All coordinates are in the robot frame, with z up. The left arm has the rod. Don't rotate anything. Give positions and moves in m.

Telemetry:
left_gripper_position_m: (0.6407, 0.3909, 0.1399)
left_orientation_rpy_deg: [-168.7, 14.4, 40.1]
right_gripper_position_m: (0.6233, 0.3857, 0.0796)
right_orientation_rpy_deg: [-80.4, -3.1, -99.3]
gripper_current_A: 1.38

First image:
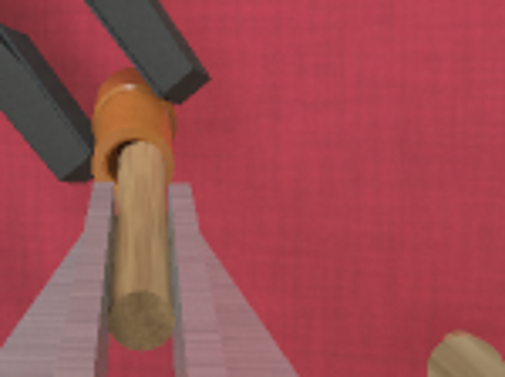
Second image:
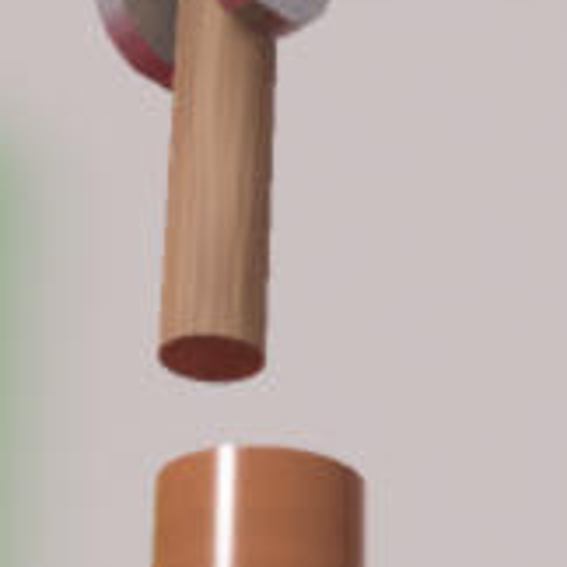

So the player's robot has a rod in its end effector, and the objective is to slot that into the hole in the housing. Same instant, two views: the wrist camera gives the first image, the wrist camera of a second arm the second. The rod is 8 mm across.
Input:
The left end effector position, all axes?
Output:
(0.6407, 0.3909, 0.1399)
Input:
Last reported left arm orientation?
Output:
[-168.7, 14.4, 40.1]
